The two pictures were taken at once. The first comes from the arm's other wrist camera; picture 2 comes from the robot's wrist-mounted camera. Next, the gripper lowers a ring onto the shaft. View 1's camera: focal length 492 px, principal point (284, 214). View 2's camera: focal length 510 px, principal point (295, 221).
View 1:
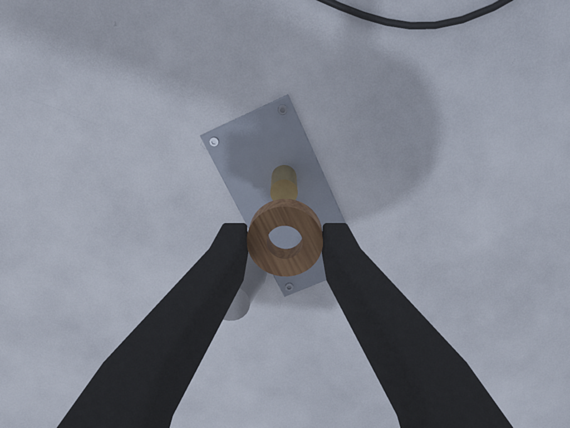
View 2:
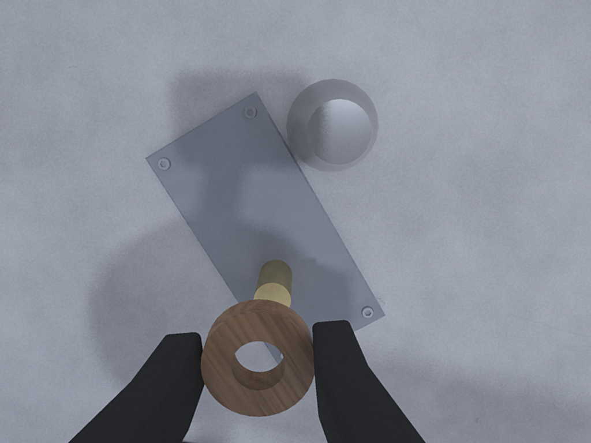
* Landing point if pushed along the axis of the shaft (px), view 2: (269, 292)
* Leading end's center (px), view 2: (259, 349)
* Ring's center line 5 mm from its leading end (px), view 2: (258, 358)
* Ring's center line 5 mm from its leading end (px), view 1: (285, 238)
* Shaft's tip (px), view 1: (283, 192)
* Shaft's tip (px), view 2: (272, 300)
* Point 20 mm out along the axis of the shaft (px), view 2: (268, 325)

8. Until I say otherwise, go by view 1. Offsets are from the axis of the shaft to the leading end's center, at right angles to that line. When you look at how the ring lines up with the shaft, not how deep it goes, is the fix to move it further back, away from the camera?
No

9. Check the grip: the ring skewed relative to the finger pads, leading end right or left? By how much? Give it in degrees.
Right, 2°
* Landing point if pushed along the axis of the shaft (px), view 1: (285, 199)
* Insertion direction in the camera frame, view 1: [0.00, -0.35, 0.94]
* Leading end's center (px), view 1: (285, 233)
